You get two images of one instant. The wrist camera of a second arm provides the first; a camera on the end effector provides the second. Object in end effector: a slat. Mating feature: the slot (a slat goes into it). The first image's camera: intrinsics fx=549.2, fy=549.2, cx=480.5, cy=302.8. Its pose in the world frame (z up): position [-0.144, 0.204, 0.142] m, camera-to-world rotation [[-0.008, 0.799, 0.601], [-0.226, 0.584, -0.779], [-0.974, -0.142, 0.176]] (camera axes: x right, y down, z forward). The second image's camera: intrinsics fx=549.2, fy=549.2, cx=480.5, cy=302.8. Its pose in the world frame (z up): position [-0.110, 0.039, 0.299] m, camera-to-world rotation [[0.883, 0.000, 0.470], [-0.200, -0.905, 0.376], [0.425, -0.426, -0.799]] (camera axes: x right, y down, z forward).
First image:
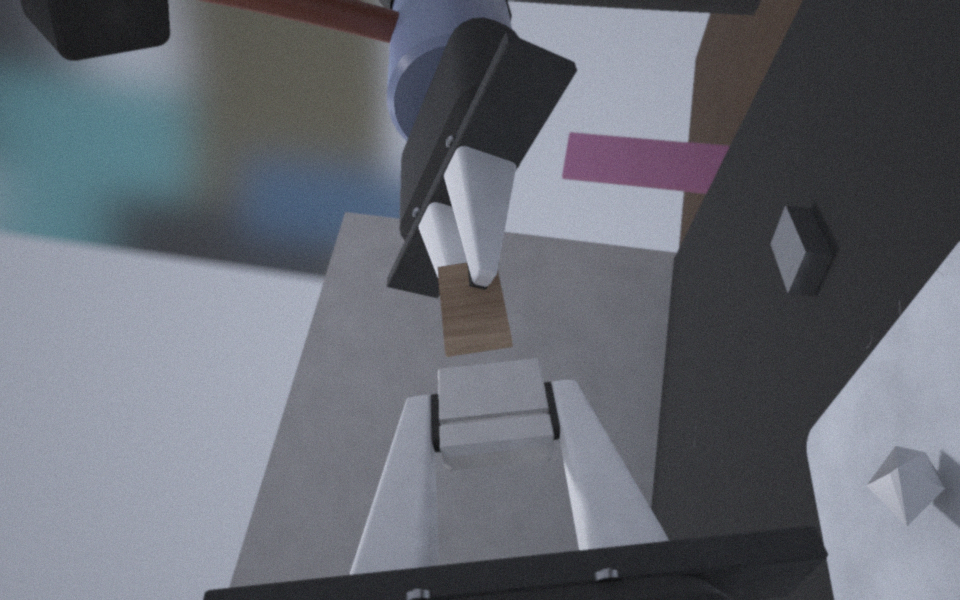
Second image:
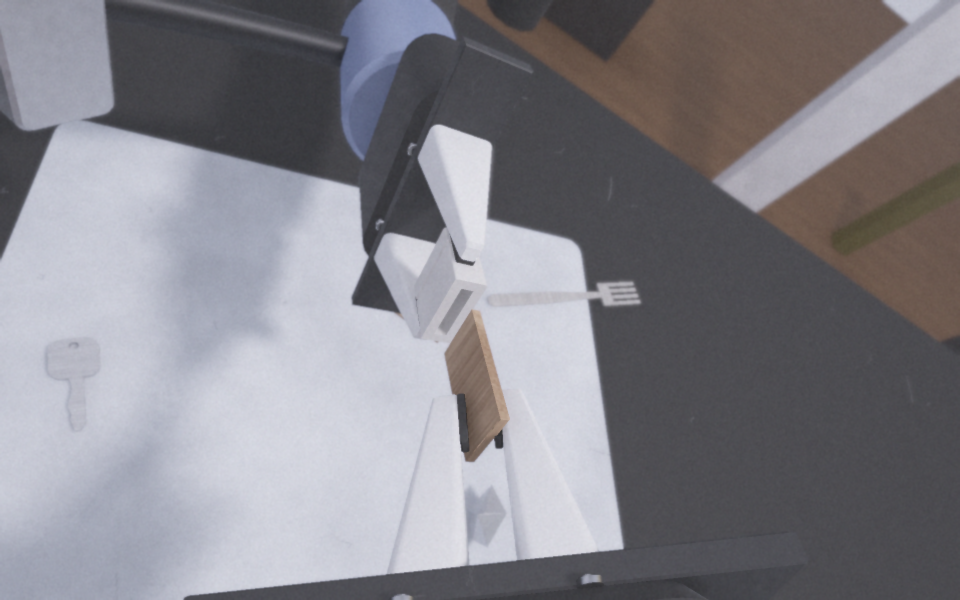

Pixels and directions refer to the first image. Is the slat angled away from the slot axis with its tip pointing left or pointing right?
Right

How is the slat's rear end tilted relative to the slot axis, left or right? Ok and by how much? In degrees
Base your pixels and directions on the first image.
2 deg left

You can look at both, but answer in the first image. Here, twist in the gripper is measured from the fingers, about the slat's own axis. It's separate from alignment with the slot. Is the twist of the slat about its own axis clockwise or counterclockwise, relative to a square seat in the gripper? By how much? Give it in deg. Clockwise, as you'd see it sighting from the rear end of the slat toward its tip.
30 deg clockwise

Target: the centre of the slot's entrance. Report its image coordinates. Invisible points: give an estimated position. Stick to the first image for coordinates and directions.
[489, 375]

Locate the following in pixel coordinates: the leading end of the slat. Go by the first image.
[479, 349]

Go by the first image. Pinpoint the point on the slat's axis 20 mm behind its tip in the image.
[471, 299]

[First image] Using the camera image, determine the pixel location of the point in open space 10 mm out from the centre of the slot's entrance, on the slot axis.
[486, 346]

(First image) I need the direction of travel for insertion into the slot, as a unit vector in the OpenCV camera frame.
[0.08, 0.71, -0.70]

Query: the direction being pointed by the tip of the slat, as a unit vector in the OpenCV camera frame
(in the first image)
[0.11, 0.71, -0.69]

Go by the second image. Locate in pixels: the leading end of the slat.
[461, 332]

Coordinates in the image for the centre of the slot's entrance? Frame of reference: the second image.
[453, 313]

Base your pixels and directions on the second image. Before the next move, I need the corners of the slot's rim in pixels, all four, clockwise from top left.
[461, 288], [473, 291], [445, 335], [434, 333]

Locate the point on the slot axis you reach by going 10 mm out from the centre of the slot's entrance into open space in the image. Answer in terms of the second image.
[458, 338]

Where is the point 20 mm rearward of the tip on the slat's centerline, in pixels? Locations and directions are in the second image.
[474, 388]

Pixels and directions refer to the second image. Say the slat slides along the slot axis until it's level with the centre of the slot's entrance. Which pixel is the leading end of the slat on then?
[456, 308]

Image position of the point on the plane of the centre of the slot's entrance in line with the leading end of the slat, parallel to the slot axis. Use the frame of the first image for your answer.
[481, 376]
